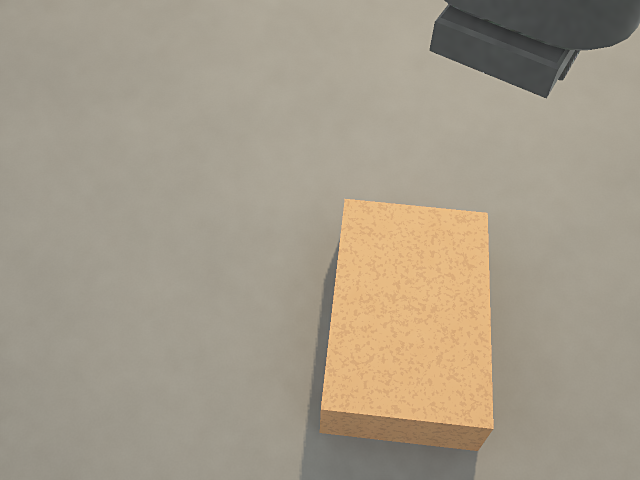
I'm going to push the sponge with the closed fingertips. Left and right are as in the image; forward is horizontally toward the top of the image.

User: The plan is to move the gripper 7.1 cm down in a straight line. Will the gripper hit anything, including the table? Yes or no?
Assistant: No
